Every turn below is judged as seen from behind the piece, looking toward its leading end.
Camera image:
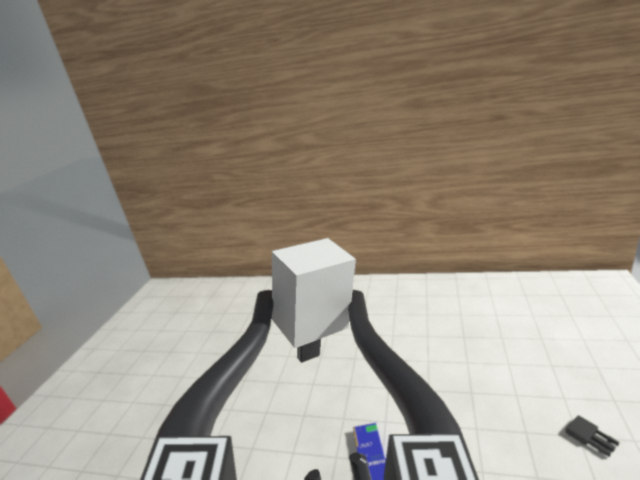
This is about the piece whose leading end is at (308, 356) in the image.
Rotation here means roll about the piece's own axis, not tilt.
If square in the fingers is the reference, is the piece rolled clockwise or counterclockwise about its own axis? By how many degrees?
31 deg counterclockwise
